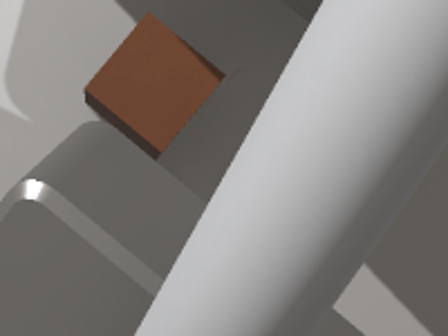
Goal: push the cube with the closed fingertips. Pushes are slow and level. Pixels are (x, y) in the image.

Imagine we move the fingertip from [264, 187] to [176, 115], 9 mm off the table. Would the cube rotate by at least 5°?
No.
